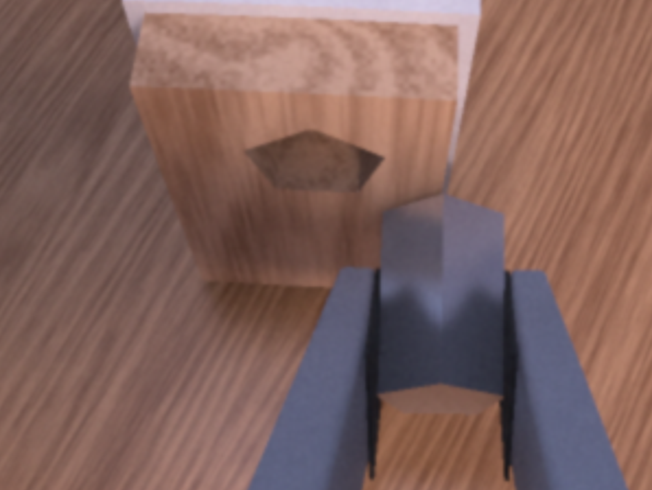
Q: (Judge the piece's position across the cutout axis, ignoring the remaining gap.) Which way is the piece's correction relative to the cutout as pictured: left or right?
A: Left

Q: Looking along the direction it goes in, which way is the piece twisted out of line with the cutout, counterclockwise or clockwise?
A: It's twisted 4.2° counterclockwise out of line.

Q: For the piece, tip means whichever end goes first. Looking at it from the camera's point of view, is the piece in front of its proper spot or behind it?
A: behind

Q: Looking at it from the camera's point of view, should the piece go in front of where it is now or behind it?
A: front

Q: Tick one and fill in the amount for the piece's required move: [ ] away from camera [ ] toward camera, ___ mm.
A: Toward camera, 16 mm
